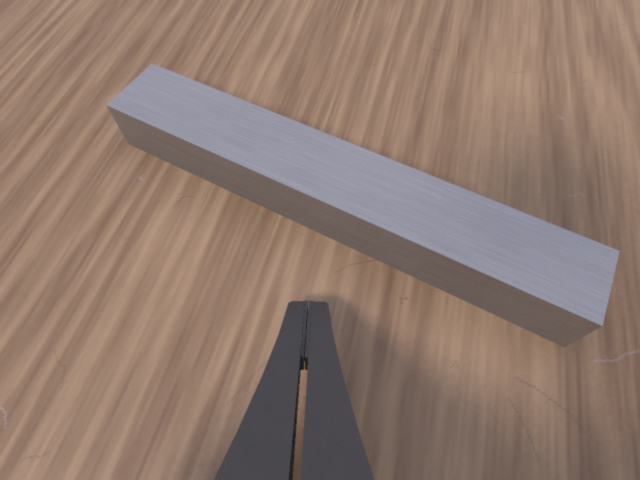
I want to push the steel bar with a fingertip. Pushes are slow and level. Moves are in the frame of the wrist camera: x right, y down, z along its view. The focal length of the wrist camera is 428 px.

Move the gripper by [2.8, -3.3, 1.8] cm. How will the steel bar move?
It slides, and turns counterclockwise by about 15° (seen from above).
